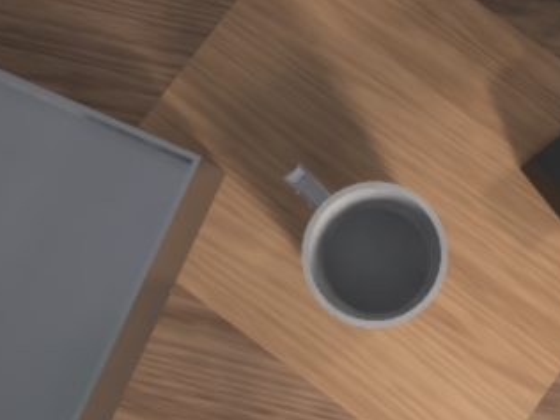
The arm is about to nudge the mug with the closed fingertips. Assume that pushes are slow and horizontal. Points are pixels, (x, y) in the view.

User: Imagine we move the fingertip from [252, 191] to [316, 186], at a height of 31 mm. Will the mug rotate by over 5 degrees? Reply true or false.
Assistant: true
